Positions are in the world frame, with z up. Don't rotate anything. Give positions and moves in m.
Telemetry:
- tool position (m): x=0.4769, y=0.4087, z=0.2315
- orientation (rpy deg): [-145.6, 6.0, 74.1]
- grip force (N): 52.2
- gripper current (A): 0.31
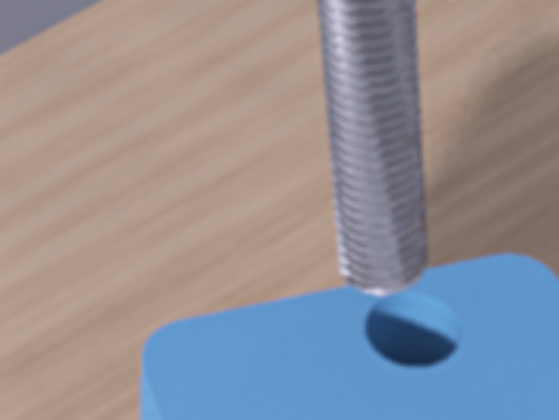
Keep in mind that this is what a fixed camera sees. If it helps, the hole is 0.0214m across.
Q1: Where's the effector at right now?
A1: x=0.4769, y=0.4087, z=0.2315
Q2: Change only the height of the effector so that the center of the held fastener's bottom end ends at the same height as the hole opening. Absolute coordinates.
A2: x=0.4769, y=0.4087, z=0.2168
